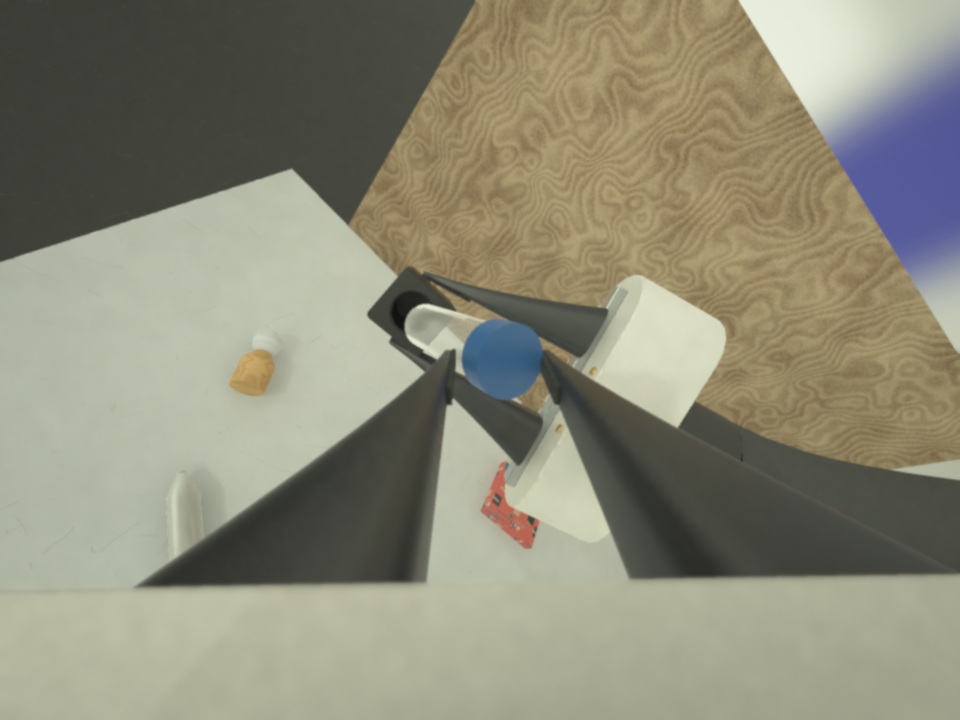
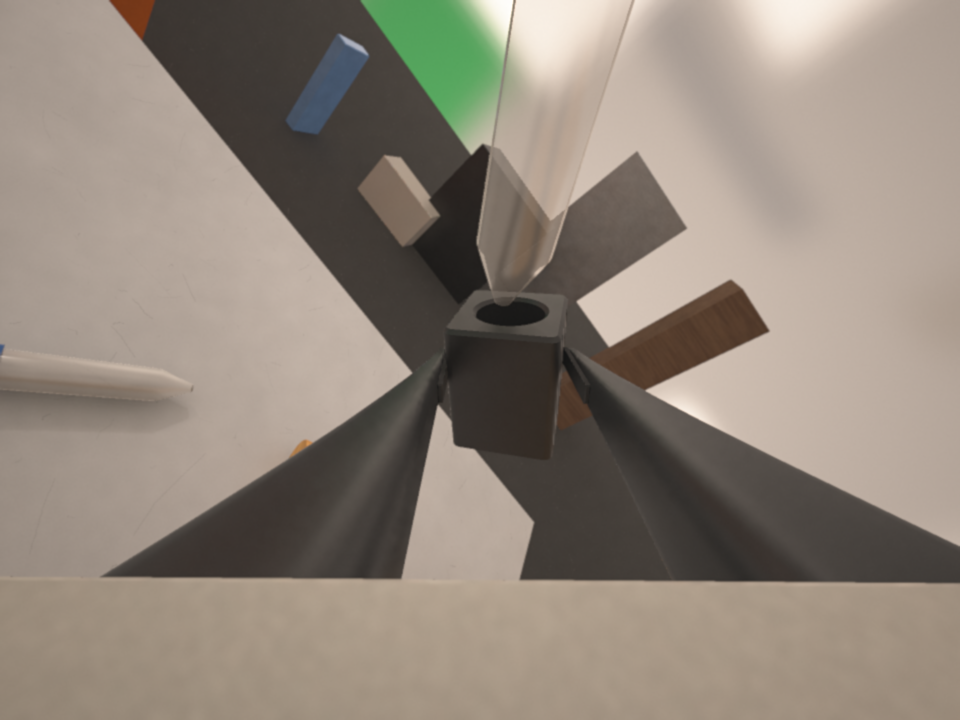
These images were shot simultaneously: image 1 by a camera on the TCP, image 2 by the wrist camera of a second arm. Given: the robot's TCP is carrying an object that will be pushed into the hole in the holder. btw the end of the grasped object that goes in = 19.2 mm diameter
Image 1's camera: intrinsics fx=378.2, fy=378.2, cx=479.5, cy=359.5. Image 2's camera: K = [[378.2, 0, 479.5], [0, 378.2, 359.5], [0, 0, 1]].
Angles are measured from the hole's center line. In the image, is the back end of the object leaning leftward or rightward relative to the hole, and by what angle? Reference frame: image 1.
Rightward, 21°

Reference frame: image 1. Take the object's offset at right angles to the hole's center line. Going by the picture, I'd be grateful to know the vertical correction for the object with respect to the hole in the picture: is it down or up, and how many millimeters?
Up, 2.8 mm
